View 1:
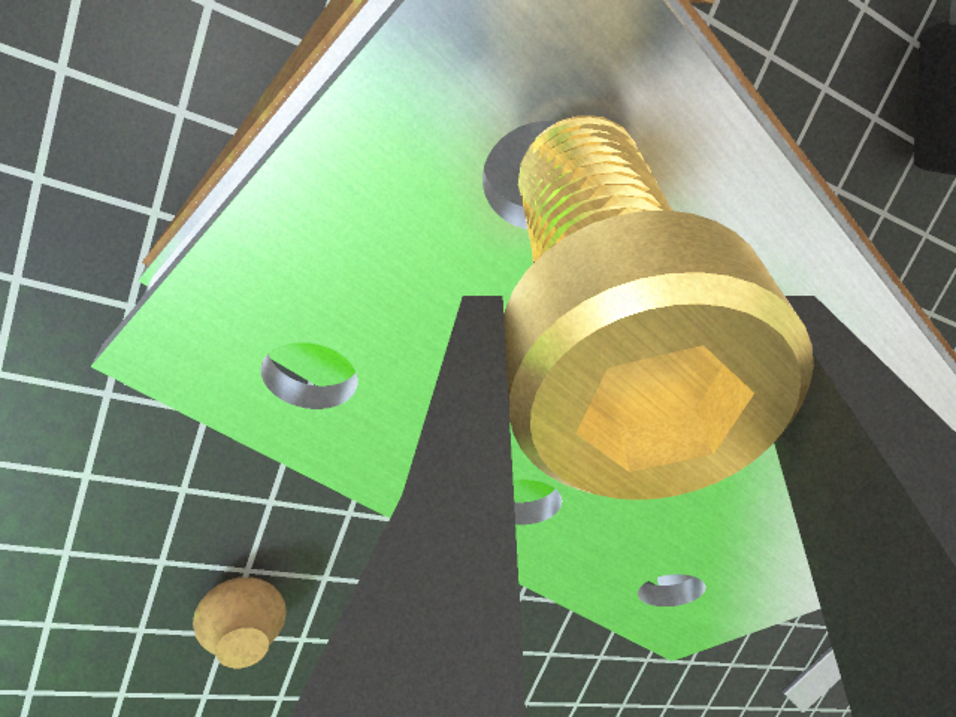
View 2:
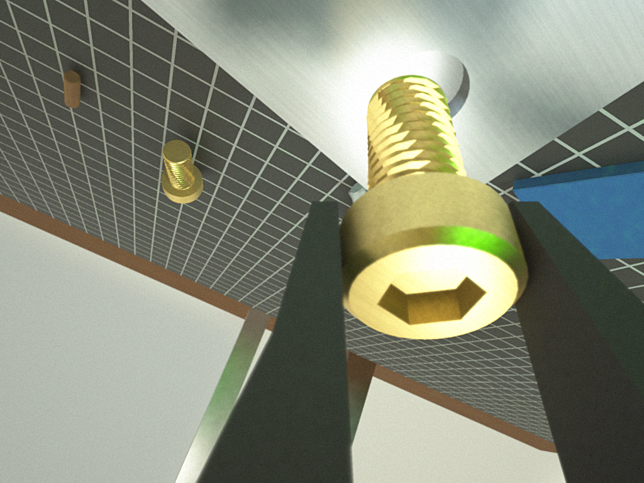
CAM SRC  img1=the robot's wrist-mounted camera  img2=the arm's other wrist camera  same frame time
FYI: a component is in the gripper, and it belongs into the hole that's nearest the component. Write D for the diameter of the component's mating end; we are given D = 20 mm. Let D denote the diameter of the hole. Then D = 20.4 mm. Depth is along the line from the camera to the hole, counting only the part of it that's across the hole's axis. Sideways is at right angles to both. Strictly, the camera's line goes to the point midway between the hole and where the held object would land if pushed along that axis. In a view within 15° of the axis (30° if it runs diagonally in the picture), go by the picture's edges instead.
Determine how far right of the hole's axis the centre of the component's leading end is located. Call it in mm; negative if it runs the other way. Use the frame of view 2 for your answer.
-6

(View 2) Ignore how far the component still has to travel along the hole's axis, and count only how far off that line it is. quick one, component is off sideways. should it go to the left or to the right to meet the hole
to the right

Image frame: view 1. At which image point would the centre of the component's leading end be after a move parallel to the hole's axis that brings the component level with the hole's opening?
(576, 163)

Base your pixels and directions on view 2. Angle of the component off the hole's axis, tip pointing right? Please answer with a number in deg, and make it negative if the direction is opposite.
4

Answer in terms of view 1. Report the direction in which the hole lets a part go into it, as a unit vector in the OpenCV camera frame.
[0.00, -0.70, 0.71]

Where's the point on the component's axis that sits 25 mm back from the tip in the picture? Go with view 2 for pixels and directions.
(415, 177)

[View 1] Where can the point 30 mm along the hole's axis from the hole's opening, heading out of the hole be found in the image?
(558, 293)

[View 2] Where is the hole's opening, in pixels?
(427, 92)

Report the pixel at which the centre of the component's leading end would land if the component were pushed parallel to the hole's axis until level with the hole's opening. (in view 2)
(404, 103)

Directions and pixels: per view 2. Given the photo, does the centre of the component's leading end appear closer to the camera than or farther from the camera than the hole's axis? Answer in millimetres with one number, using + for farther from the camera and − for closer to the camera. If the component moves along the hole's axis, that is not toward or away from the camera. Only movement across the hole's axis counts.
0

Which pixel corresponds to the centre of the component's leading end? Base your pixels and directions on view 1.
(578, 173)

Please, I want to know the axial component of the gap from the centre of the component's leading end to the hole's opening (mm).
3

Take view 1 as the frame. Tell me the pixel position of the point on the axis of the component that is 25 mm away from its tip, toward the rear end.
(607, 256)

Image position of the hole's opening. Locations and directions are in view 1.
(543, 178)

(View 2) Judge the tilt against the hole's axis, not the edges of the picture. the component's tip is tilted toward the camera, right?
yes

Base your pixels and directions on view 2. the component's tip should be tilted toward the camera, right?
no

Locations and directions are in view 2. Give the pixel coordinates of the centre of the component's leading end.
(406, 109)
